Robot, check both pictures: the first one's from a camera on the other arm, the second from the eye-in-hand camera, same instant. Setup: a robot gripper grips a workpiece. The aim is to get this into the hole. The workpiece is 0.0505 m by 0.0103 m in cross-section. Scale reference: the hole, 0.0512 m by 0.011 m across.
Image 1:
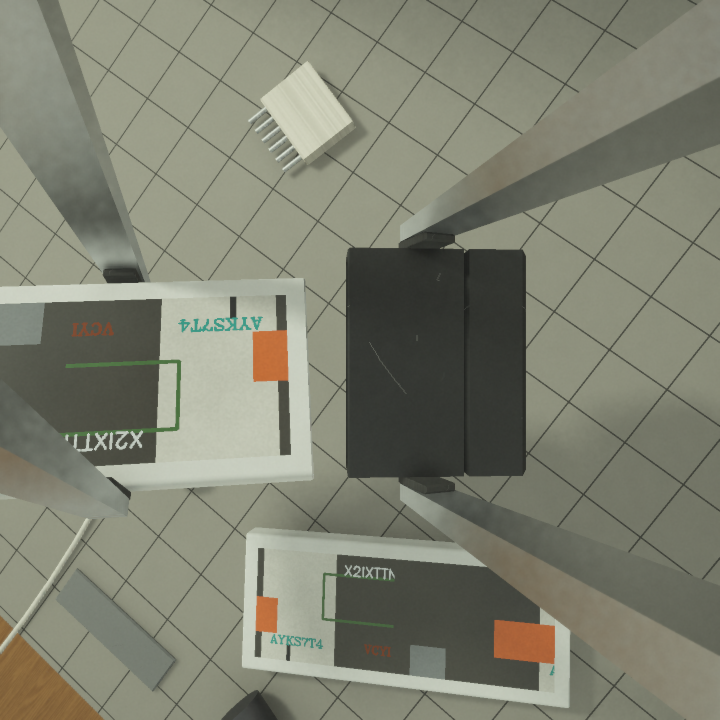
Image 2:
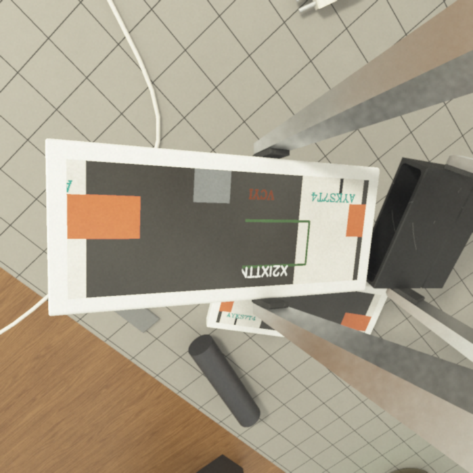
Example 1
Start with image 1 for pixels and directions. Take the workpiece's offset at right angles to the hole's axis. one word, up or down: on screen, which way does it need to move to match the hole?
up
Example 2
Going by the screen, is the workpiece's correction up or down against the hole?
The correction is up on the screen.
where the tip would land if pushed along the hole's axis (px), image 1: [346, 376]
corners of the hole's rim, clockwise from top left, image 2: [402, 161], [422, 170], [372, 283], [357, 270]
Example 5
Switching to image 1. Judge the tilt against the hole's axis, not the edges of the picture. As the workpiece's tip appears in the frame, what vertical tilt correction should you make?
Tip tilted down
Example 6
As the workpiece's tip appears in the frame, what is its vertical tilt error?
Tip tilted up
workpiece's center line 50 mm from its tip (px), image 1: [102, 385]
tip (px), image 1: [309, 376]
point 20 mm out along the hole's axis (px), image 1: [265, 362]
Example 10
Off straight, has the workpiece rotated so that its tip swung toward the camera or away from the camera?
Away from the camera
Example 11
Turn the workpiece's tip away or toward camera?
toward
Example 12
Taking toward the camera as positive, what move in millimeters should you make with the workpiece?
1.9 mm
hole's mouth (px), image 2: [387, 225]
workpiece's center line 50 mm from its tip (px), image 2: [255, 229]
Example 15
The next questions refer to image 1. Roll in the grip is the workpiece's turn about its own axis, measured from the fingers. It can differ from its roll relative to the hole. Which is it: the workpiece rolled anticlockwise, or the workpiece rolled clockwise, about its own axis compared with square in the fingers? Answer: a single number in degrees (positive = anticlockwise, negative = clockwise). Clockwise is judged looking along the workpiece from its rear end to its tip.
-9
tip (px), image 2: [363, 229]
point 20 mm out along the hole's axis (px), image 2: [348, 222]
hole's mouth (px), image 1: [346, 362]
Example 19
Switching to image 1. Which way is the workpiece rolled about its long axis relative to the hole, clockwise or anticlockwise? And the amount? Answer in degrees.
anticlockwise, 18°
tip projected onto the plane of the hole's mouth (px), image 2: [381, 230]
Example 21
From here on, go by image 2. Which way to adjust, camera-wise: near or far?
Near.
